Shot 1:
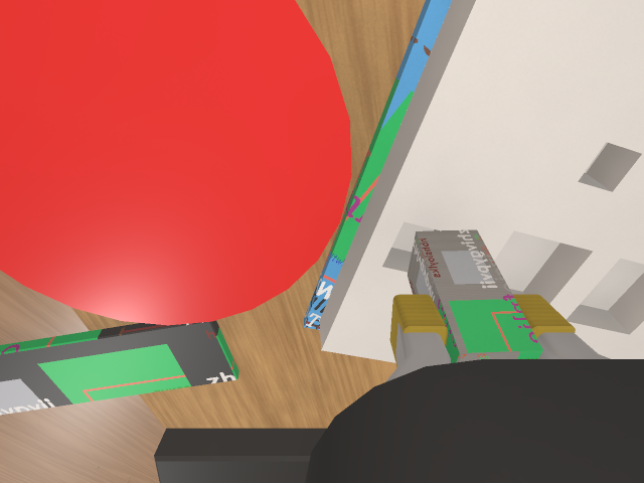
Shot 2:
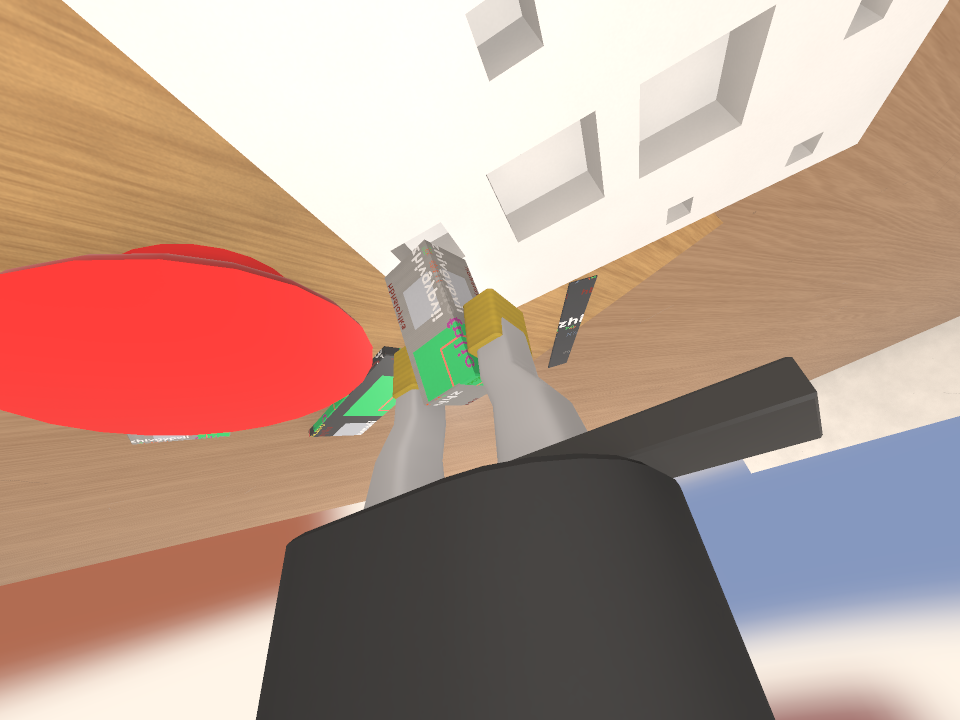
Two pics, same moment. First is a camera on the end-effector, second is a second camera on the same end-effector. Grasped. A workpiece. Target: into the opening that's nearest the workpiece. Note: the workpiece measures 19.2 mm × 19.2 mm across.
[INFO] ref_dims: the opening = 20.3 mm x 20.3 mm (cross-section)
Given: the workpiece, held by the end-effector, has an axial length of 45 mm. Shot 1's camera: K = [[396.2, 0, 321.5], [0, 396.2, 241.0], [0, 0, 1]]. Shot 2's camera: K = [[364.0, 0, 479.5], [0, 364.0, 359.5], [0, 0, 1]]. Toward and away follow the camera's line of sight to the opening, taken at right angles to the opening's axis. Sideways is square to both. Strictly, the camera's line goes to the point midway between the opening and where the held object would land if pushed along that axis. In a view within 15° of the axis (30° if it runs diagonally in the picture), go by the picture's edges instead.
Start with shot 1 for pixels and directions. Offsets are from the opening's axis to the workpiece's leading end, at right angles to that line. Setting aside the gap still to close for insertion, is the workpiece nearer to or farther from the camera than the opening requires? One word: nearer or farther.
nearer
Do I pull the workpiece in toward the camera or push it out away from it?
Push it out away from the camera, 6.3 mm.
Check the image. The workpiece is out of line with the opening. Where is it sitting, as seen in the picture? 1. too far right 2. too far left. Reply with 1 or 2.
1
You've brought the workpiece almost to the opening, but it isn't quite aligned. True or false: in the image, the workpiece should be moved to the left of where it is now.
True
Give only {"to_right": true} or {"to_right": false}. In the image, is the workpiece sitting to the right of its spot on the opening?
{"to_right": true}
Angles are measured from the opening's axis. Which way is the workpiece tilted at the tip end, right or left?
Right
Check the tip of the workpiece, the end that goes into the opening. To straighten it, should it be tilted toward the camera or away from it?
Away from it
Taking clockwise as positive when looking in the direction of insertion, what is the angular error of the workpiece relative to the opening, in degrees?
-17°
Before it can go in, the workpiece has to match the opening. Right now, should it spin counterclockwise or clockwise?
clockwise
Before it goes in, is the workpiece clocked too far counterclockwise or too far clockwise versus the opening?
counterclockwise
